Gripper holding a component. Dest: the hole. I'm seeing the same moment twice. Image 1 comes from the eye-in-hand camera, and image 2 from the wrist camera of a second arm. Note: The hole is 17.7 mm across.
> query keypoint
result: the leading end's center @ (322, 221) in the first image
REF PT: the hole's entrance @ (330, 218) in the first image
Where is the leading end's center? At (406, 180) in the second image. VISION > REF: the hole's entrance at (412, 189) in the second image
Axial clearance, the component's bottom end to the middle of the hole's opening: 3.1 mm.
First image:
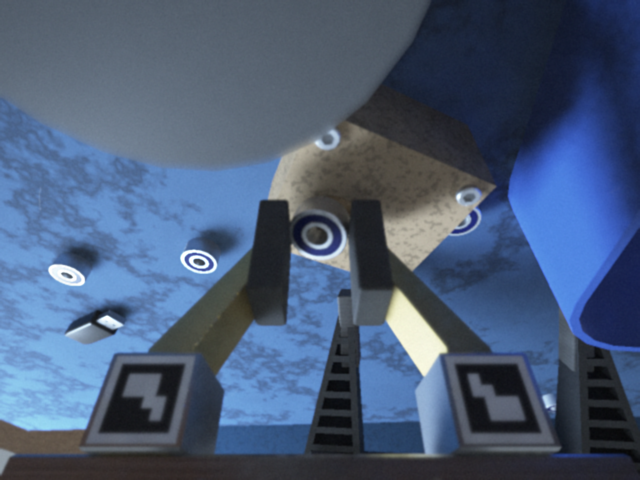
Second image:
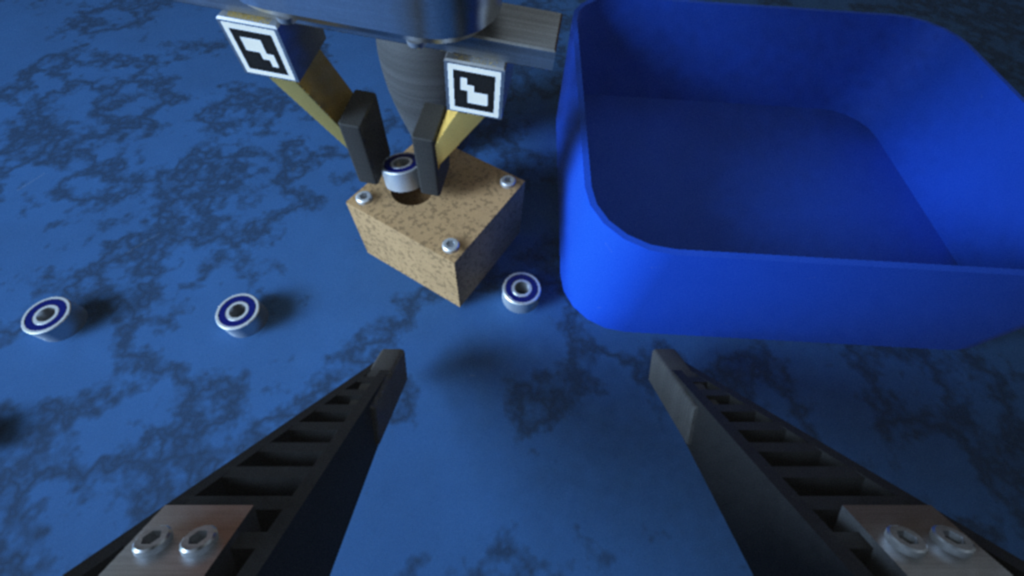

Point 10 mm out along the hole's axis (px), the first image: (329, 240)
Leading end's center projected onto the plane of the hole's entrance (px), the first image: (322, 214)
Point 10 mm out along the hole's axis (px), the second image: (408, 171)

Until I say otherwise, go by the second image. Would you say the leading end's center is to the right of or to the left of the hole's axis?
Left

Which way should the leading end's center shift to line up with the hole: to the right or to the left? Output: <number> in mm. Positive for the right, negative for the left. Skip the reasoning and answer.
+2
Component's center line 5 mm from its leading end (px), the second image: (403, 170)
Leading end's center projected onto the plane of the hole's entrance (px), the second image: (407, 186)

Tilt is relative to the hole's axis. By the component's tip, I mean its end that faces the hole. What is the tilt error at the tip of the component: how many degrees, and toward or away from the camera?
13° toward the camera

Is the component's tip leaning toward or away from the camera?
It's leaning toward the camera.

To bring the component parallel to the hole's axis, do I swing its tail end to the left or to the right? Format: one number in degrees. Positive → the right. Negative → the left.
+2

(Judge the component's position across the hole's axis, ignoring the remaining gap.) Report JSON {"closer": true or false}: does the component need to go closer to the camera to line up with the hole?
{"closer": true}
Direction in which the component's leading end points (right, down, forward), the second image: [0.06, 0.67, 0.74]

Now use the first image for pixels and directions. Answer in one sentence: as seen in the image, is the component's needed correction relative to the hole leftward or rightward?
Its needed correction is rightward.

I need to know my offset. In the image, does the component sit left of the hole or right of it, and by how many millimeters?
Left of it, 3 mm
